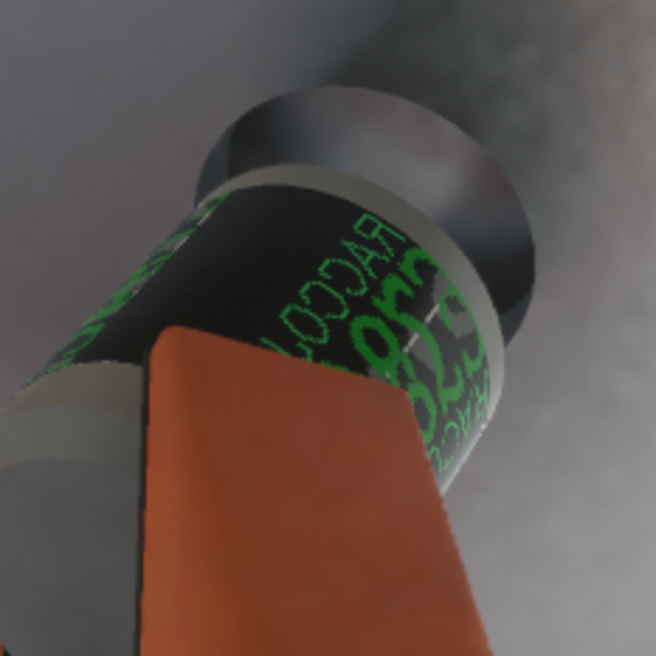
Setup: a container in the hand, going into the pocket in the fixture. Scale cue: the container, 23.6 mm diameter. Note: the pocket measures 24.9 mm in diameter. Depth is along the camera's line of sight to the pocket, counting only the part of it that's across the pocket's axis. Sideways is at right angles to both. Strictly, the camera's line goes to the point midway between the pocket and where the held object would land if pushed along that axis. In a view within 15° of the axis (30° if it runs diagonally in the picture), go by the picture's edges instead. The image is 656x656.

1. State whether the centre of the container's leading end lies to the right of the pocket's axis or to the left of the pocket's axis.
Right

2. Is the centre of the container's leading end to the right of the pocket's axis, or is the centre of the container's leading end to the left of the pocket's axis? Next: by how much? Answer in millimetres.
Right, 1.3 mm

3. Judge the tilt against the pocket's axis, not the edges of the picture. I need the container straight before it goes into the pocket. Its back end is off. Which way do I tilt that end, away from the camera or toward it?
Toward the camera.

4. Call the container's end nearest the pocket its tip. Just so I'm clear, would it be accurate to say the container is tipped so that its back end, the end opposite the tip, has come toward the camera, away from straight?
No

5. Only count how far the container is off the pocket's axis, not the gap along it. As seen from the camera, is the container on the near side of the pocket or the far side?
near

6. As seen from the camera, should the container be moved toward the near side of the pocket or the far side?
far

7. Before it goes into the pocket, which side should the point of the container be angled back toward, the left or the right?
It should be angled back toward the left.

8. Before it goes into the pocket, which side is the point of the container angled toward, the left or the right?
It's angled toward the right.

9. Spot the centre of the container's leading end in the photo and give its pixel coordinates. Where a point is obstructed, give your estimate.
[346, 307]

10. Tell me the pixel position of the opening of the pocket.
[360, 244]

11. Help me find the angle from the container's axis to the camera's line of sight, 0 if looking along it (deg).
41.2°

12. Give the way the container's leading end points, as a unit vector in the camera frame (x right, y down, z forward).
[0.47, -0.47, 0.75]

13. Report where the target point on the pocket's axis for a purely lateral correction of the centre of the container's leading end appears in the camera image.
[321, 314]

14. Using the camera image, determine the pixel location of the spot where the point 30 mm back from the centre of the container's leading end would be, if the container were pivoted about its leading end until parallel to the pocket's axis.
[188, 597]

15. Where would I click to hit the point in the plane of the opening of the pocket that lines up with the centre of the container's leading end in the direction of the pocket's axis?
[384, 238]
